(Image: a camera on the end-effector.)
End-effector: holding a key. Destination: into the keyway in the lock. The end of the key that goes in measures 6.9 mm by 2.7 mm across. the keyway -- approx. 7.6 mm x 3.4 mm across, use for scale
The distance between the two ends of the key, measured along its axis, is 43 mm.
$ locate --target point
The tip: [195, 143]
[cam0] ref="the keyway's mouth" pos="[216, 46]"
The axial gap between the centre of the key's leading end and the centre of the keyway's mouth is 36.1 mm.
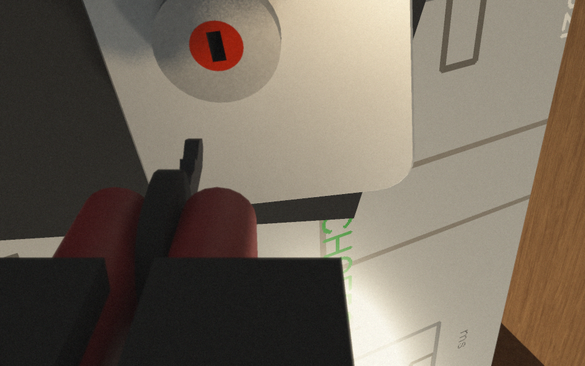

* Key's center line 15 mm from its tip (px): [184, 192]
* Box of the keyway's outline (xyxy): [205, 30, 226, 62]
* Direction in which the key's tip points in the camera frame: [0.00, -0.62, 0.79]
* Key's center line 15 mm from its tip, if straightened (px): [184, 192]
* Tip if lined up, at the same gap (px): [197, 129]
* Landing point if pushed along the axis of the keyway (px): [215, 58]
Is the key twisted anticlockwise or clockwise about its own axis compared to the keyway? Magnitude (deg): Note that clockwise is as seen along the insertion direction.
Clockwise, 8°
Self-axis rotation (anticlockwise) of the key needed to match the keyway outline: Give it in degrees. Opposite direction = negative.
8
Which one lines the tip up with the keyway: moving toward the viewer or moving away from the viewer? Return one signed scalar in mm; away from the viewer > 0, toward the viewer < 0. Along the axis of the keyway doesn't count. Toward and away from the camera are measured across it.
-3.0
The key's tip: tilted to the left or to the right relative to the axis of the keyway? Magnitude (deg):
0°
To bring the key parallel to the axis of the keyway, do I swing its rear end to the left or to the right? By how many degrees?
0°
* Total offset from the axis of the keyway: 3.0 mm
